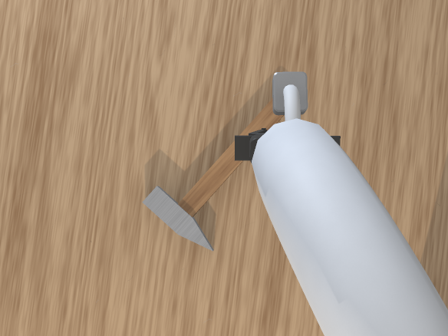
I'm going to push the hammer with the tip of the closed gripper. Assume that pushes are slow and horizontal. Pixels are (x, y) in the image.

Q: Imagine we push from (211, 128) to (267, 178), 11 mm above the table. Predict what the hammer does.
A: It slides, and turns clockwise by about 35° (seen from above).
